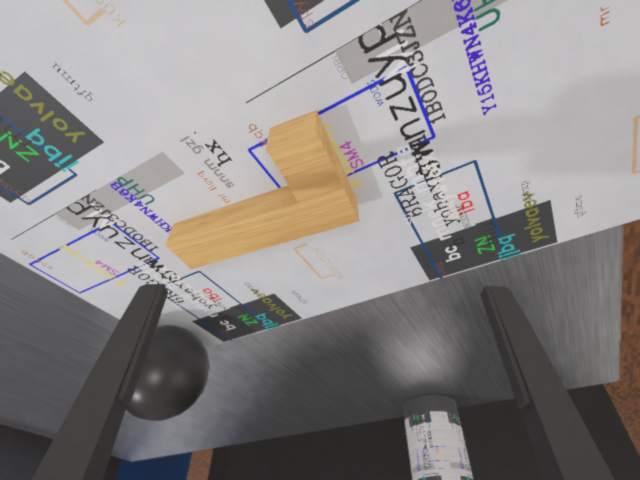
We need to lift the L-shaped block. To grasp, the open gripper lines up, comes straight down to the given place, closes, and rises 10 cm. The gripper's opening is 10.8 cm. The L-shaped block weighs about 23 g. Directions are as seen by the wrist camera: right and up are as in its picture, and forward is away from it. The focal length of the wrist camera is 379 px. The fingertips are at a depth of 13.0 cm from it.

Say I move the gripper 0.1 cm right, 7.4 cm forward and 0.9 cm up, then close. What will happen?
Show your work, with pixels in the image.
Open fingertips: (224, 252) and (426, 254)
Their height above the table: 0.6 cm
Way in: a finger hits the L-shaped block at (212, 263).
Answer: A finger hits the L-shaped block on the way in.

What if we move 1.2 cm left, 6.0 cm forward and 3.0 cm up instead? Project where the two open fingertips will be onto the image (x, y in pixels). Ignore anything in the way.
(190, 213) and (406, 214)

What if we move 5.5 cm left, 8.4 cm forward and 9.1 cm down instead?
(129, 429) and (320, 431)

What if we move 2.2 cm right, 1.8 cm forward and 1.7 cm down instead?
(240, 324) and (518, 326)

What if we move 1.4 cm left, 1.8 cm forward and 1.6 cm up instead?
(147, 242) and (425, 243)

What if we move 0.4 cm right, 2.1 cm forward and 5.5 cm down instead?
(196, 418) and (468, 421)

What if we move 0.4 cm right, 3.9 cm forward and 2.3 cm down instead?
(209, 328) and (452, 330)

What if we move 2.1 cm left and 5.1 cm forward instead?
(165, 274) and (391, 275)
